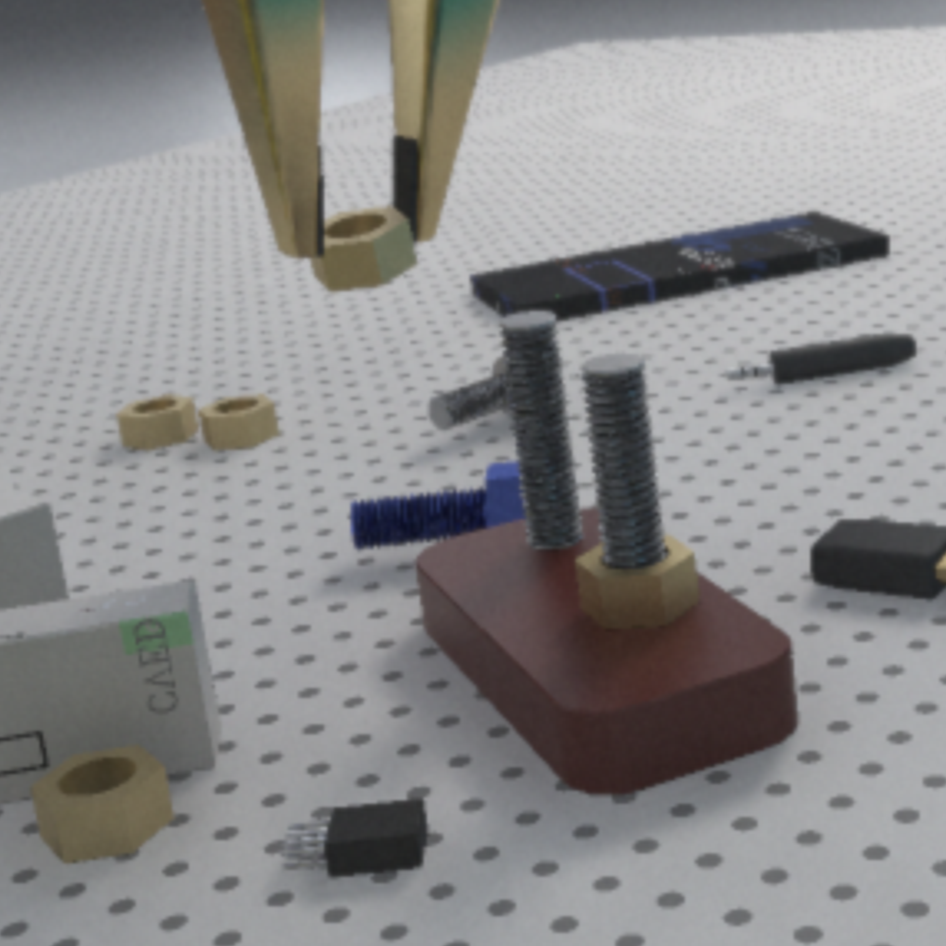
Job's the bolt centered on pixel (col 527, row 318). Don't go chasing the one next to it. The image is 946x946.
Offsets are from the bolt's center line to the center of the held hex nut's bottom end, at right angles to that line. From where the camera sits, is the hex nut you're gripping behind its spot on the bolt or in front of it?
Behind
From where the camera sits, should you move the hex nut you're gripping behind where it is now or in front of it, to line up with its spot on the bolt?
In front
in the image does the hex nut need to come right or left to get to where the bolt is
right
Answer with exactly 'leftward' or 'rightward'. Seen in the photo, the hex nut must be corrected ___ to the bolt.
rightward
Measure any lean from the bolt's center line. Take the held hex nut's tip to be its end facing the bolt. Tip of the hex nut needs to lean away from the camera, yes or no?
No
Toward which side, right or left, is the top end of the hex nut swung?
left
